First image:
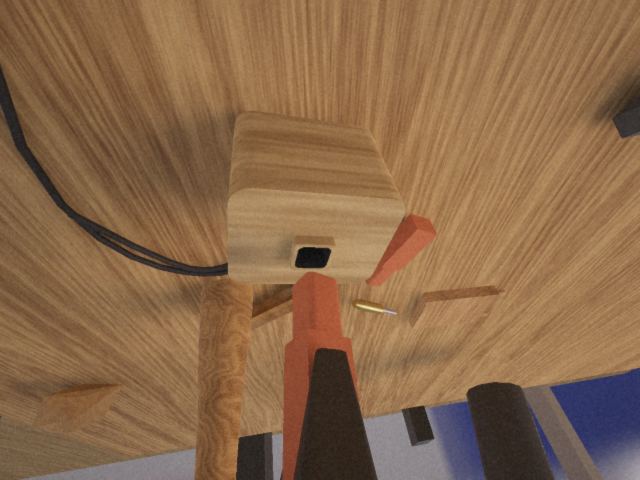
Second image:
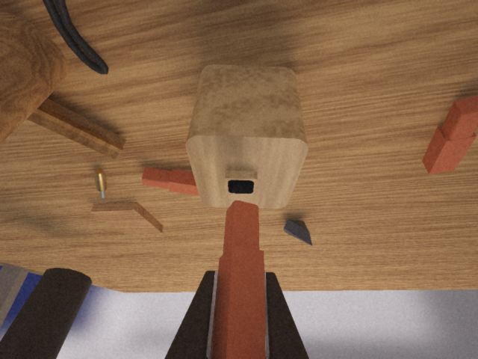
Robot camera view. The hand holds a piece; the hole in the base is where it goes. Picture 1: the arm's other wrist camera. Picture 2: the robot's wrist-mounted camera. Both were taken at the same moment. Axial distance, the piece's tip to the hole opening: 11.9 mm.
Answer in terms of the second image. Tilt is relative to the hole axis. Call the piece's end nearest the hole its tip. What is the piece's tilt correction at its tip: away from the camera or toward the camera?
The tip needs 4.3° toward the camera.
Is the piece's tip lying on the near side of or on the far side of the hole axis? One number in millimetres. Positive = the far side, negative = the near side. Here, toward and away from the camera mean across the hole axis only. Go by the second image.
-1.1
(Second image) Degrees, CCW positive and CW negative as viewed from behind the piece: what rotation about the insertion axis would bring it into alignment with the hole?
21.9°
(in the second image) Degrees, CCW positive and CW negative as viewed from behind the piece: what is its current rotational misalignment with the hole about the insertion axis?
-21.9°
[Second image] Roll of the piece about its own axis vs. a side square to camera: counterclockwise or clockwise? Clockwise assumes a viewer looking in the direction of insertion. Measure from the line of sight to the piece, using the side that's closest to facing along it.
Clockwise
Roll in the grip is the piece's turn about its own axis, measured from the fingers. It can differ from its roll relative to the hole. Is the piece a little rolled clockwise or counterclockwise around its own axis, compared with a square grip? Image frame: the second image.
Clockwise
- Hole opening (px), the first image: [312, 258]
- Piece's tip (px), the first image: [314, 283]
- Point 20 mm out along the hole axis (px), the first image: [320, 306]
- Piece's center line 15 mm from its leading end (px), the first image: [316, 324]
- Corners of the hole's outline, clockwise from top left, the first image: [298, 246], [332, 247], [325, 268], [293, 268]
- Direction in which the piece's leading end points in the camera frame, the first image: [-0.08, -0.74, 0.67]
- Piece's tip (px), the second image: [242, 208]
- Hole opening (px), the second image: [240, 187]
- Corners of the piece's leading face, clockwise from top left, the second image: [235, 199], [259, 205], [248, 217], [225, 211]
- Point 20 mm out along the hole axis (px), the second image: [239, 226]
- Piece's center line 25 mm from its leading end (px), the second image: [240, 265]
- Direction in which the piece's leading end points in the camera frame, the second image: [0.02, -0.78, 0.62]
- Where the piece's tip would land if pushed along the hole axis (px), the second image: [243, 186]
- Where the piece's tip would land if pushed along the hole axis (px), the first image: [310, 256]
